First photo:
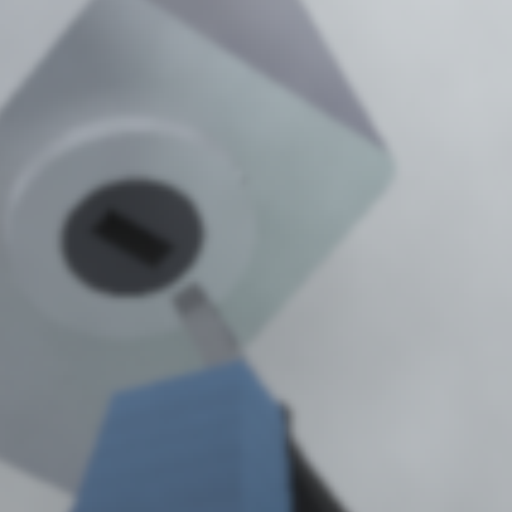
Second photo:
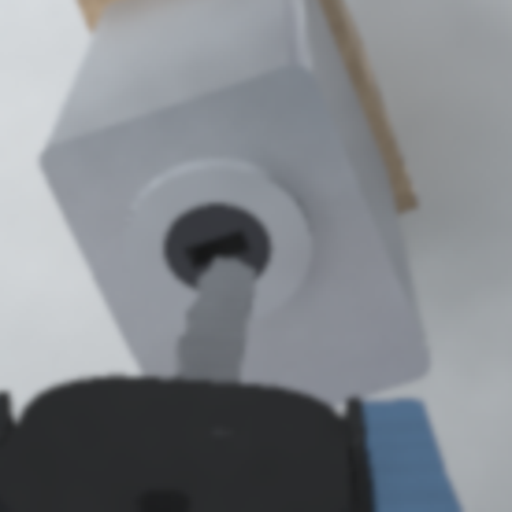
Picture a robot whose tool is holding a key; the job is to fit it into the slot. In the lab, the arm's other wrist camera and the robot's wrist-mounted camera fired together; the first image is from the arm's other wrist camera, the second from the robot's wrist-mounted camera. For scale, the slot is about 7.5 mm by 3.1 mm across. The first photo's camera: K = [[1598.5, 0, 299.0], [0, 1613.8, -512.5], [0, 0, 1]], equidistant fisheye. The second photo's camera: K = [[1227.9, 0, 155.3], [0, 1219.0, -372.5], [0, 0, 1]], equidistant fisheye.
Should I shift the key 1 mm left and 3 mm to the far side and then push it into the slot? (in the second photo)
No. Tilt the key's rear end 3° right and 7° to the far side, pivoting on its leading end. Roll it 23° counterclockwise, as seen from its rear end. Then make that move, and slide it straight in.
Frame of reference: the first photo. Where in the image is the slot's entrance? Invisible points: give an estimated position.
(132, 239)
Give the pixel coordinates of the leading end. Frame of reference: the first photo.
(189, 297)
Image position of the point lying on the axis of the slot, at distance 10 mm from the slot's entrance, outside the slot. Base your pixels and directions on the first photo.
(149, 302)
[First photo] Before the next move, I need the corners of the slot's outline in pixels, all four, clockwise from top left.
(109, 207), (176, 245), (155, 269), (88, 232)
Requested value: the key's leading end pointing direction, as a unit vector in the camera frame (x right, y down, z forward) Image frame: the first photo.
[-0.31, 0.00, 0.95]
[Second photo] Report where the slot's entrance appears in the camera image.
(217, 249)
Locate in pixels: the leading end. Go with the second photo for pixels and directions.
(224, 269)
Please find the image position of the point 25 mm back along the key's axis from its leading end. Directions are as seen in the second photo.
(201, 366)
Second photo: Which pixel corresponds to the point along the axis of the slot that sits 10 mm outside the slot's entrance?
(214, 290)
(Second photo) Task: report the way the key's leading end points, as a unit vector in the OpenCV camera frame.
[0.14, 0.14, 0.98]
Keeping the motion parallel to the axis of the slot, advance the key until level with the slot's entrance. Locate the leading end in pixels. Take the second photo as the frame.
(227, 227)
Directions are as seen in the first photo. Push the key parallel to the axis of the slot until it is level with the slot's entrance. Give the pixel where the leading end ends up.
(169, 231)
